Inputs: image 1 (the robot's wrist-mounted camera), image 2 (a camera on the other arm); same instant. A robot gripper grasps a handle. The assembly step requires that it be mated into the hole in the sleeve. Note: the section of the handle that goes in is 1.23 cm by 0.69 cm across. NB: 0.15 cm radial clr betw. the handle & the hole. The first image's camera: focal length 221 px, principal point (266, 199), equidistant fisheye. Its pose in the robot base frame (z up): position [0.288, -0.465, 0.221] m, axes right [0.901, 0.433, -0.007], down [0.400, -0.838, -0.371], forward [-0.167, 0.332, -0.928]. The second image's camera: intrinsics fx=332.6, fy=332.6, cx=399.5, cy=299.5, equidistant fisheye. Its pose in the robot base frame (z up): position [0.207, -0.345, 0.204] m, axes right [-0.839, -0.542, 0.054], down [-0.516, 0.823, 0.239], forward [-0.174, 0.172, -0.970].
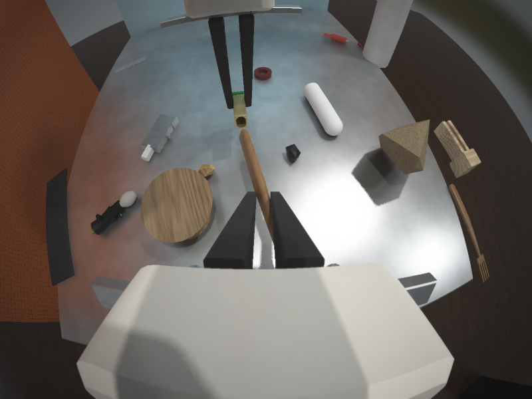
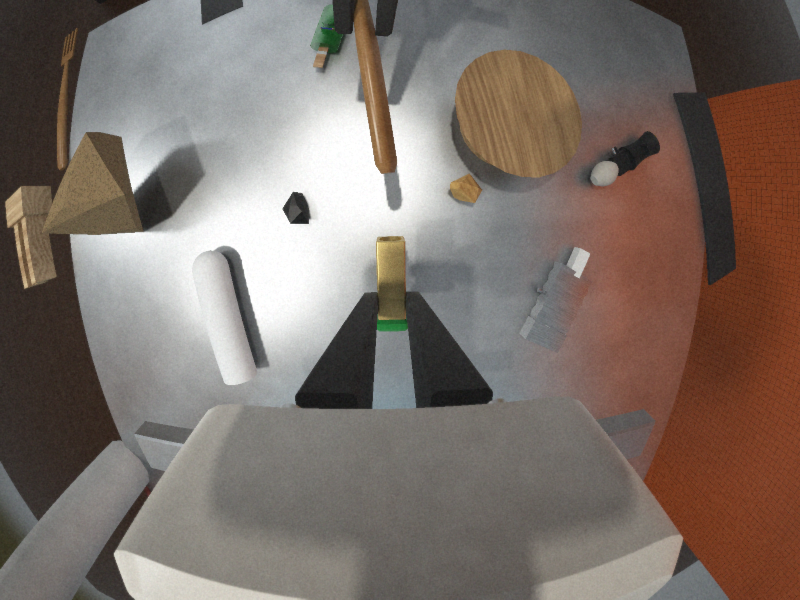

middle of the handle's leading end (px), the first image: (242, 131)
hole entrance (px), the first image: (241, 122)
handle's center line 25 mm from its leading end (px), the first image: (249, 152)
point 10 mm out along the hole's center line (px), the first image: (241, 129)
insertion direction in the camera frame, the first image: [-0.14, -0.89, 0.44]
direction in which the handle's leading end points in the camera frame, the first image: [-0.27, -0.86, 0.43]
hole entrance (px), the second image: (390, 238)
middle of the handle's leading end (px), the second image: (387, 173)
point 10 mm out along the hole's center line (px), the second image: (390, 216)
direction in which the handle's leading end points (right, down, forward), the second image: [0.15, 0.94, 0.31]
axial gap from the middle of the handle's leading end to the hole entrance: 29 mm
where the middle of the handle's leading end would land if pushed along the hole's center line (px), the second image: (389, 243)
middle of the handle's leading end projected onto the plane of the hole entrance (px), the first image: (240, 110)

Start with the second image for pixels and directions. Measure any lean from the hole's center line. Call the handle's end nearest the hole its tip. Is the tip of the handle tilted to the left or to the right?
The tip is tilted to the right.

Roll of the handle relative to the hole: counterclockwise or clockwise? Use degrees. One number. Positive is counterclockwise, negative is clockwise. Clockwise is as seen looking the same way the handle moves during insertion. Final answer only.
-25.1

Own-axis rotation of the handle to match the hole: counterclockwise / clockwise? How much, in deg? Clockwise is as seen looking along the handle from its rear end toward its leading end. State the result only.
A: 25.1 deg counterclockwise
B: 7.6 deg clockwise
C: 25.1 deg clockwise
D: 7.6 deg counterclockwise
A

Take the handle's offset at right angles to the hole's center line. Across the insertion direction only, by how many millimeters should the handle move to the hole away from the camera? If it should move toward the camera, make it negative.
+15 mm

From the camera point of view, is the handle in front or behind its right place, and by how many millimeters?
In front, 15 mm

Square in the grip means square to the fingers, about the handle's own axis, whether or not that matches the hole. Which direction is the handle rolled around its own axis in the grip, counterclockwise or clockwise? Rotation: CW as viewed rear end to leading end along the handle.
clockwise

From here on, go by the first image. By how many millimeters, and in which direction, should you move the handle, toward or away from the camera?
15 mm away from the camera
